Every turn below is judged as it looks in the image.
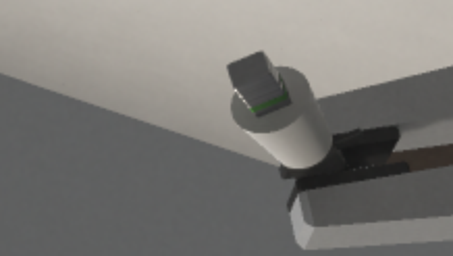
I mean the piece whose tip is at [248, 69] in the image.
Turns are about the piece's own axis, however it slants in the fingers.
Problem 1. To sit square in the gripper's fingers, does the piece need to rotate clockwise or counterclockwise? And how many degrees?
Clockwise, 6 degrees
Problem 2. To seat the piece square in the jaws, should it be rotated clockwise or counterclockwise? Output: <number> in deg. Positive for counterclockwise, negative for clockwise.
-6
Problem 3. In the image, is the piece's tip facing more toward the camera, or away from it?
Toward
